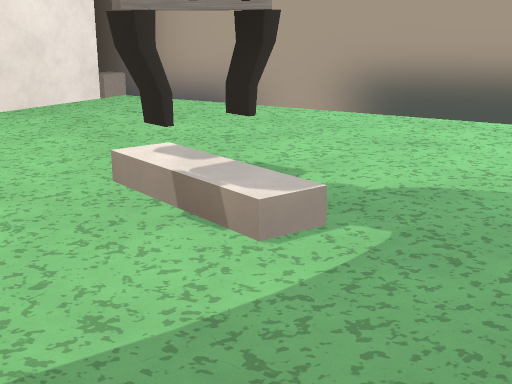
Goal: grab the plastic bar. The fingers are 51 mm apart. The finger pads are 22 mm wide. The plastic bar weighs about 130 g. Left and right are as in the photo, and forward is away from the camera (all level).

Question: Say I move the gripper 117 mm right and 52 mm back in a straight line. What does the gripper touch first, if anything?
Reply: Nothing
